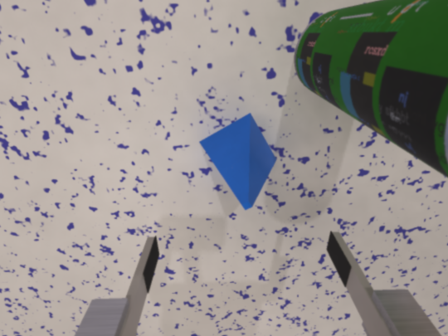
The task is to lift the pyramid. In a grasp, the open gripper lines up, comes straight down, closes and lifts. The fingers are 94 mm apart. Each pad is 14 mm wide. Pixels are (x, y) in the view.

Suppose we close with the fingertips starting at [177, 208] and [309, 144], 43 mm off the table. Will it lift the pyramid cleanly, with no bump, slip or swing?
Yes.
